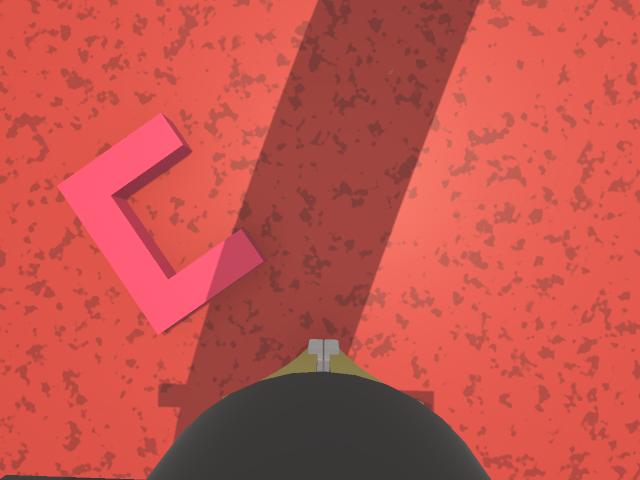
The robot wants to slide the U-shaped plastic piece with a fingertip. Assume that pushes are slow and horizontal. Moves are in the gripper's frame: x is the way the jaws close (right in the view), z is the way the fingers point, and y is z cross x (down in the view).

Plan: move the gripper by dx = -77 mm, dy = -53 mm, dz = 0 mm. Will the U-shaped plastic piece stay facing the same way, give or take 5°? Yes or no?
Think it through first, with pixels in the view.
The push goes from [323, 356] to [169, 244].
In the view, it goes mostly left.
The center of mass is at [155, 231].
The push's line passes through the center of mass.
Pushing left, through the center of mass, slides it with almost no turn.
Answer: Yes
